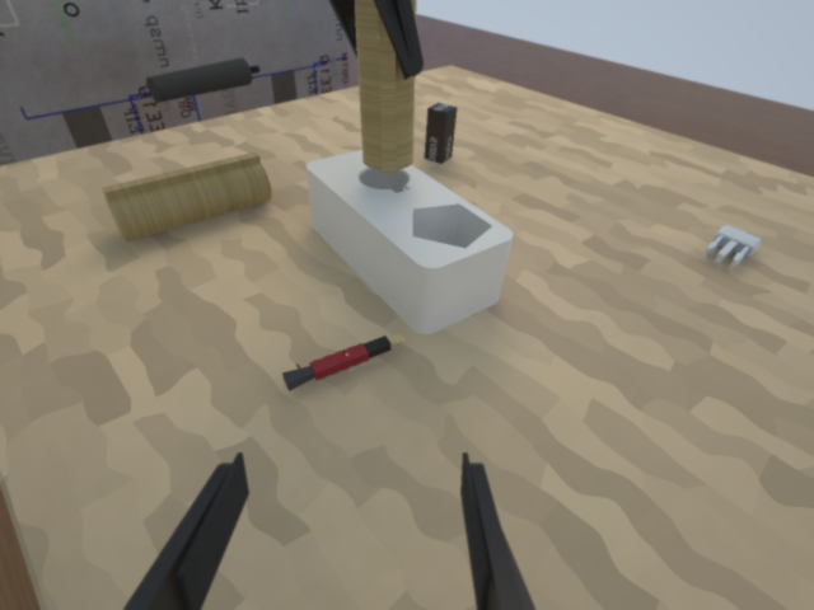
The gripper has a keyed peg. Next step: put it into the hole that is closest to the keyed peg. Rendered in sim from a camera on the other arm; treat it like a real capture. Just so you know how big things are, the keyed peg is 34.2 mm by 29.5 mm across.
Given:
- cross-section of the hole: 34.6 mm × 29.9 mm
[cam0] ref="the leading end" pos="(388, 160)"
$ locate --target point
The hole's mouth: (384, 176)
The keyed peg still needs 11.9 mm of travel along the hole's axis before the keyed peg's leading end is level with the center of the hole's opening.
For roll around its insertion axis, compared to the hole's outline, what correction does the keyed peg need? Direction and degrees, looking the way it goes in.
Counterclockwise 31.4°
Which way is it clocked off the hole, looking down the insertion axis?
Clockwise
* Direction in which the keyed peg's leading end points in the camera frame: [-0.01, 0.78, 0.62]
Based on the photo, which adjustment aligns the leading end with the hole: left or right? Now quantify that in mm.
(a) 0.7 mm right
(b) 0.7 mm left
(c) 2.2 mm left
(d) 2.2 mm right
c
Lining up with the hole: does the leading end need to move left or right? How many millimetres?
Left, 2.2 mm
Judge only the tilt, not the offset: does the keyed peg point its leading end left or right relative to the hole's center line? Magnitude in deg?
Right, 2.0 degrees
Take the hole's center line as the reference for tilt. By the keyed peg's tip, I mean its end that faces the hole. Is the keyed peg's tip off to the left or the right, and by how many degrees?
The right, 2.0°
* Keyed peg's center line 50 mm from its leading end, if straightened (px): (389, 66)
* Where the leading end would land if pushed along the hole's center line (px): (387, 179)
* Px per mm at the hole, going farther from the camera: 0.7
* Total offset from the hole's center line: 4.0 mm
